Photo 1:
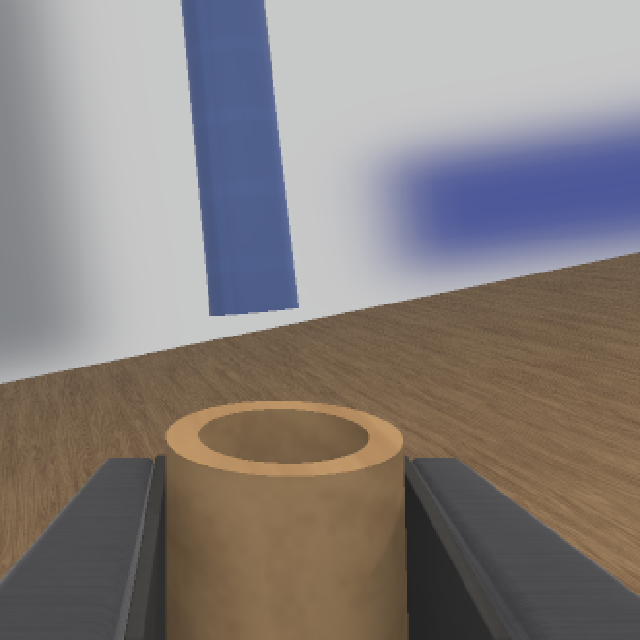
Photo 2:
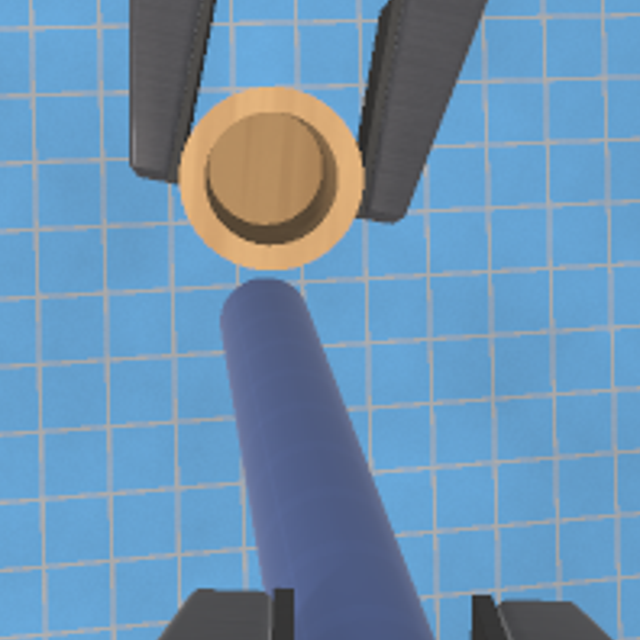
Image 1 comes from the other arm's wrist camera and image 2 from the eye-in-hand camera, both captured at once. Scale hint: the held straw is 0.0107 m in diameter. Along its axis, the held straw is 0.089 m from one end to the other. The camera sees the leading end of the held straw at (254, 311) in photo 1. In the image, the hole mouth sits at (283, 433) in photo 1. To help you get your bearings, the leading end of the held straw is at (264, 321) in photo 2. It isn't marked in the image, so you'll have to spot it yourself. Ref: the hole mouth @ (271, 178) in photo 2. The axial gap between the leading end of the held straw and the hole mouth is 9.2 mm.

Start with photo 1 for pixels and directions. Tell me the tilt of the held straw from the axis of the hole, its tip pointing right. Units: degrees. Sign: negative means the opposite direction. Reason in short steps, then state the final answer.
Tip at (254, 311)
30 mm back along its center line: (229, 71)
If it were straight, that would be at (251, 64)
The difference has a component of 22.6 px left
At about 7.98 px/mm, that's 22.6 / 7.98 = 2.8 mm
Its tail end leans asin(2.8 / 30) = 5° that way, so its tip points right
=> +5

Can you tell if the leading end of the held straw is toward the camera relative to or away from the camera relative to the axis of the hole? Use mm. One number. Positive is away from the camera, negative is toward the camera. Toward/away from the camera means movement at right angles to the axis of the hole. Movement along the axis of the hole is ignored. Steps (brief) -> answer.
Tip at (254, 311), hole at (283, 433)
Gap along the axis ≈ 9.2 mm
Pushed straight in, it lands at (255, 390)
Its miss has a component of 42.5 px away from the camera
Scale that way ≈ 2.61 px/mm
Offset = 42.5 / 2.61 = 16.3 mm
=> +16.3

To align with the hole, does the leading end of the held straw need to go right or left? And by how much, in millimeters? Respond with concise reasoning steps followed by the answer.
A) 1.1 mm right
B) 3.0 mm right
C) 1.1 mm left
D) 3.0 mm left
Tip at (254, 311), hole at (283, 433)
Gap along the axis ≈ 9.2 mm
Pushed straight in, it lands at (255, 390)
Its miss has a component of 27.3 px left
Scale that way ≈ 9.15 px/mm
Offset = 27.3 / 9.15 = 3.0 mm
=> B

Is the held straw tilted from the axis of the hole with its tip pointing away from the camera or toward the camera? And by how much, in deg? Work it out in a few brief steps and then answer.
If it were straight, the held straw would be seen about 81° from end-on
It's seen about 88° from end-on
Its tail end leans 88 - 81 = 7° away from the camera, so its tip points toward the camera
=> Toward, 7°
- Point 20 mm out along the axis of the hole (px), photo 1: (280, 231)
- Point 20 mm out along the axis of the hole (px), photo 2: (276, 188)
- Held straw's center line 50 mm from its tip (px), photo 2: (315, 506)
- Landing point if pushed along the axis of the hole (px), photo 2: (262, 309)
